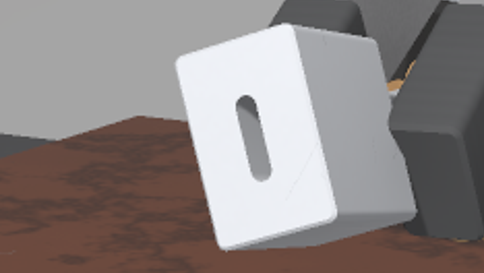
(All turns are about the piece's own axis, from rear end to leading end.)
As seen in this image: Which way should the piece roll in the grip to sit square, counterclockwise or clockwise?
clockwise

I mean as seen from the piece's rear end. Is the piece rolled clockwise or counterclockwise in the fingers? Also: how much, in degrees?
clockwise, 18 deg

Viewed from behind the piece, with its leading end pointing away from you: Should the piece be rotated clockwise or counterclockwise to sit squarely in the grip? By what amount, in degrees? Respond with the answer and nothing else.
counterclockwise, 18 deg

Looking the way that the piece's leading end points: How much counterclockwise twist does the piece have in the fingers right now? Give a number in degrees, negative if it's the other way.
-18
